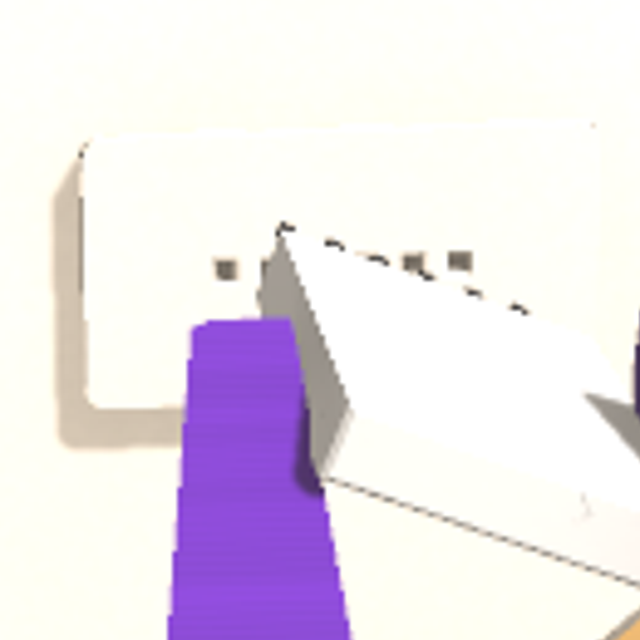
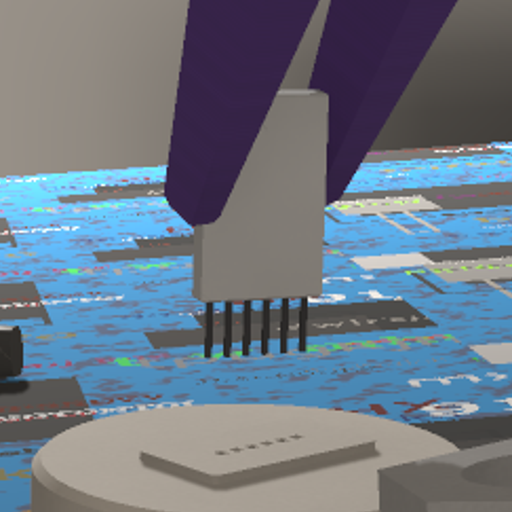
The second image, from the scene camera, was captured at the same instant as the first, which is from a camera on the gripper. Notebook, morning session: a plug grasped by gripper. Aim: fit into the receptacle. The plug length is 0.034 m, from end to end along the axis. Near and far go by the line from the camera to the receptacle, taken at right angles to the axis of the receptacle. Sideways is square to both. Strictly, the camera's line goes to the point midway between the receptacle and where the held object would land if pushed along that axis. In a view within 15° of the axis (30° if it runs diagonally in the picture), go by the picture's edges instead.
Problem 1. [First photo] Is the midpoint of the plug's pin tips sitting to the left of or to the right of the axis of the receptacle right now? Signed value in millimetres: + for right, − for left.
3
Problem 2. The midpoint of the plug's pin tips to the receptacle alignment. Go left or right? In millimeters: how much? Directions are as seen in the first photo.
3 mm left
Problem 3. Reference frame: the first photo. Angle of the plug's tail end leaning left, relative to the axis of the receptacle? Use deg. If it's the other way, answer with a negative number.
0
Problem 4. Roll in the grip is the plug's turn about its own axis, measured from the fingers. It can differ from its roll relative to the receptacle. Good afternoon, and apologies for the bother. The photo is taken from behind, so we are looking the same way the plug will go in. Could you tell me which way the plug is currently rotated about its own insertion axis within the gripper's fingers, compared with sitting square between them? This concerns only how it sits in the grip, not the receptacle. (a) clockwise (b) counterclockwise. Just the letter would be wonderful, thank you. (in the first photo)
a
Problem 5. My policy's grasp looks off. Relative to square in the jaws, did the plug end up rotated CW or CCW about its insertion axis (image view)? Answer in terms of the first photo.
CW
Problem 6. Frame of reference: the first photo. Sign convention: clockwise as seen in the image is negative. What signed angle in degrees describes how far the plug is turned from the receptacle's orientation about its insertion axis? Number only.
-22
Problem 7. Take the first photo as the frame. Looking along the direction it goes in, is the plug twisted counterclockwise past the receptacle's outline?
No.
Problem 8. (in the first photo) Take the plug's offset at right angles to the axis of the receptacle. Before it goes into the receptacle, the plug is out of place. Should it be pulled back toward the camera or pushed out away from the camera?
Pushed out
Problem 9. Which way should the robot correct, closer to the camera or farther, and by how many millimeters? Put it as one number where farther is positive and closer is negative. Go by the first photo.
+2 mm
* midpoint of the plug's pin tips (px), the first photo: x=401, y=271
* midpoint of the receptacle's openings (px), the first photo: x=341, y=268
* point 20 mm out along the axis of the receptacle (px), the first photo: x=394, y=386
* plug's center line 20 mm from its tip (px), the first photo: x=464, y=398
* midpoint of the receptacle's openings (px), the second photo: x=259, y=444
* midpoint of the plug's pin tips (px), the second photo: x=255, y=354
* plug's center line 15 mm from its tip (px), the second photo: x=259, y=239
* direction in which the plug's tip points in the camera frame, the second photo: [-0.04, 0.99, 0.16]
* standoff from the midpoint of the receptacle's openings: 11 mm
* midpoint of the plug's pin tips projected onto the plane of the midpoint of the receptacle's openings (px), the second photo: x=252, y=437
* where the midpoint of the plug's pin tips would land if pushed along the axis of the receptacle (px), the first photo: x=372, y=213
